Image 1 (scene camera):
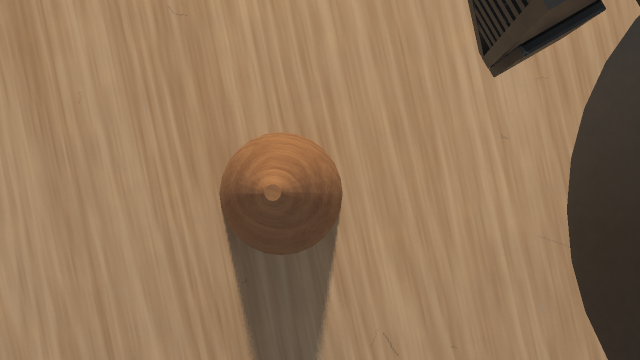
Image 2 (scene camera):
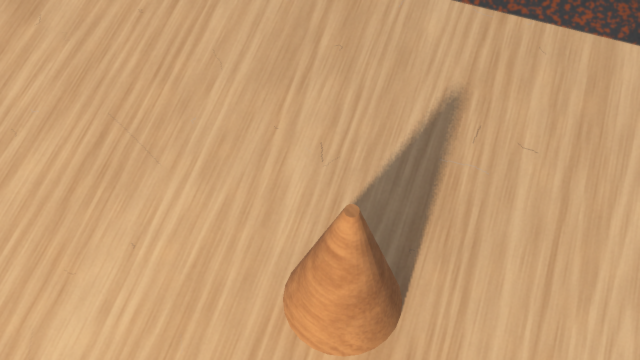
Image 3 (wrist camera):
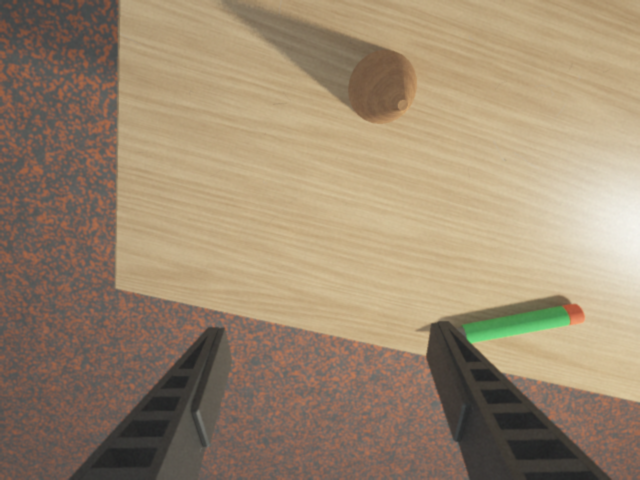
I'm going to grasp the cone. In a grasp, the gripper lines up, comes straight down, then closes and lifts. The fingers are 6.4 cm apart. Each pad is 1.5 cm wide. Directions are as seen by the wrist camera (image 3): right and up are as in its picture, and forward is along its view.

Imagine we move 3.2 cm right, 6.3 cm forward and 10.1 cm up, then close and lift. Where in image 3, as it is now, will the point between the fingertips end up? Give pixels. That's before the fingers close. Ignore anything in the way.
[389, 103]

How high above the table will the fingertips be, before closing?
4.1 cm

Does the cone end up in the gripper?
Yes
